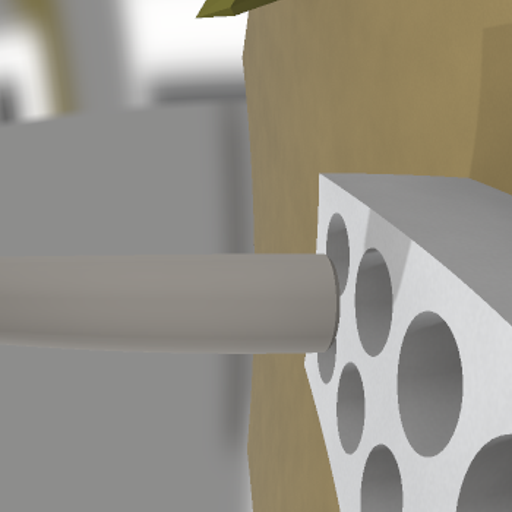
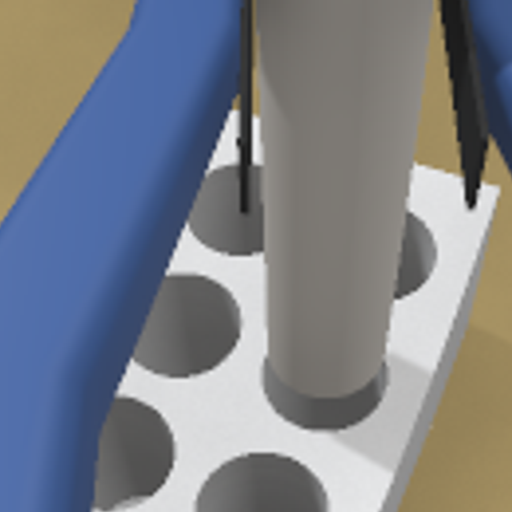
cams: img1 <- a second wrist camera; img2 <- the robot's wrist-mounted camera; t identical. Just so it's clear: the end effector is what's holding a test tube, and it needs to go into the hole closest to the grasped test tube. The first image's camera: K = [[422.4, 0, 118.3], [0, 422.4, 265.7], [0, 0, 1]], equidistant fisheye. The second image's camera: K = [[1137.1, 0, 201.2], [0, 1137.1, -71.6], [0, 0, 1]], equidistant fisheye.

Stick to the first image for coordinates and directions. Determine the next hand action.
It's lined up and straight, so push it straight in.
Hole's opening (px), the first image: (371, 302)
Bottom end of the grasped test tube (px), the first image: (327, 303)
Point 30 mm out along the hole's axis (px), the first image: (214, 305)
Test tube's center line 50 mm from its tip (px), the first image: (62, 302)
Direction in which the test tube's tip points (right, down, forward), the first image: [0.98, -0.01, -0.22]
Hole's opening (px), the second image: (324, 375)
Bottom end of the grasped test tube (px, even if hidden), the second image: (326, 348)
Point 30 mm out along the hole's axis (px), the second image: (328, 279)
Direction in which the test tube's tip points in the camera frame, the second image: [0.06, 0.75, 0.66]
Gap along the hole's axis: 8.8 mm
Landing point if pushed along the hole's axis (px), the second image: (325, 373)
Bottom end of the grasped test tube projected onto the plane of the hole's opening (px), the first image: (371, 301)
